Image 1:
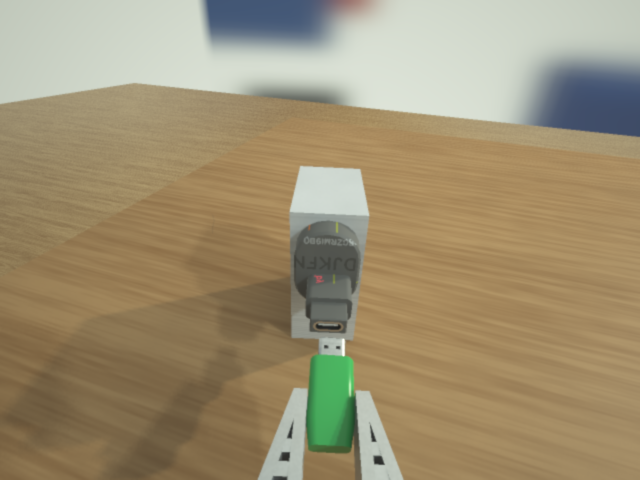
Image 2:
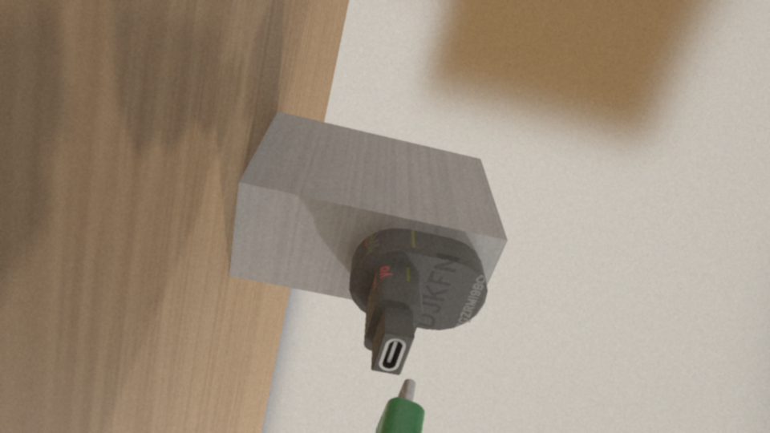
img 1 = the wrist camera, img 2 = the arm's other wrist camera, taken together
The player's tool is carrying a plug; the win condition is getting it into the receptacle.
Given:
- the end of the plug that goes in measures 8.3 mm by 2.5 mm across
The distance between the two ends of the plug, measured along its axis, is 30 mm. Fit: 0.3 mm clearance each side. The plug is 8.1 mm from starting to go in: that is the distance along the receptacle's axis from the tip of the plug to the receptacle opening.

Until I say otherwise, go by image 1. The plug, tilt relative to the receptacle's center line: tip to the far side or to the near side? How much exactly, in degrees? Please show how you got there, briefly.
Tip at [332, 339]
20 mm back along its center line: [330, 407]
If it were straight, that would be at [331, 400]
The difference has a component of 7.9 px to the far side
At about 2.16 px/mm, that's 7.9 / 2.16 = 3.7 mm
Its tail end leans asin(3.7 / 20) = 11° that way, so its tip points to the near side
Answer: near side, 11 degrees
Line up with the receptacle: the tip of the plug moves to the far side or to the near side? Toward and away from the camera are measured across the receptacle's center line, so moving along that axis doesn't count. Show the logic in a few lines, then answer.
Image 1: tip at [332, 339], receptacle at [328, 326]
Image 2: tip at [406, 391], receptacle at [392, 354]
Let g be the gap along the axis, d the offset away from image 1's camera, and s the offset to the right in image 1
s ≈ 1.3 mm
In image 1 it looks 3.9 mm out along the axis: 0.74 g + 0.67 d = 3.9
In image 2 it looks 2.9 mm across the axis (right is positive): -0.98 d - 0.2 s = 2.9
Solving: g = 8.2 mm, d = -3.2 mm
Answer: far side
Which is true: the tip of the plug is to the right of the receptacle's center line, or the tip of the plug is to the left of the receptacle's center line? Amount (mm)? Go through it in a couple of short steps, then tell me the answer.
Tip at [332, 339], receptacle at [328, 326]
Gap along the axis ≈ 8.1 mm
Pushed straight in, it lands at [332, 319]
Its miss has a component of 3.7 px right
Scale that way ≈ 2.97 px/mm
Offset = 3.7 / 2.97 = 1.2 mm
Answer: right, 1.2 mm
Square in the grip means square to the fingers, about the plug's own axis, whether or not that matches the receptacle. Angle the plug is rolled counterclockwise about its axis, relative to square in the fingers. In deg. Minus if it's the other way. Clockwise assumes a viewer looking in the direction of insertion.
-2
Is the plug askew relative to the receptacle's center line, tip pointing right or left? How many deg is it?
right, 1 degree
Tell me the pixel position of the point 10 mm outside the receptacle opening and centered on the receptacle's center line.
[327, 350]
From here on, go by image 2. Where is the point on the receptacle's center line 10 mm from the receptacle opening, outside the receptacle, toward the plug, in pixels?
[392, 392]
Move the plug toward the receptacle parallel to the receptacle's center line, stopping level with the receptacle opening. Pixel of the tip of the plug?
[405, 361]
